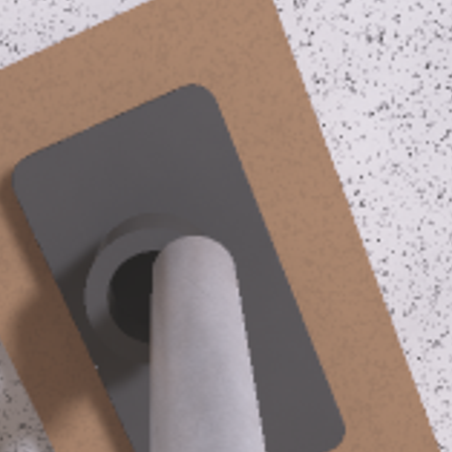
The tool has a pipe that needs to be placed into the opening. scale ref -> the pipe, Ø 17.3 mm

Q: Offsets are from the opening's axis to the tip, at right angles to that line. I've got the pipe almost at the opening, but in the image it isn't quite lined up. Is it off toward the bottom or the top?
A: top
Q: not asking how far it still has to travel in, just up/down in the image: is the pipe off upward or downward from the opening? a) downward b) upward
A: b
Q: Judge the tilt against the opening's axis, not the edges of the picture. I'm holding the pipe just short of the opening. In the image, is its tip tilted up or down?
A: Up
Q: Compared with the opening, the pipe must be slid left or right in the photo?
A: Left
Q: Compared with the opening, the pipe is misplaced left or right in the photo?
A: Right
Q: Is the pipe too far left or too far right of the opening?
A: right
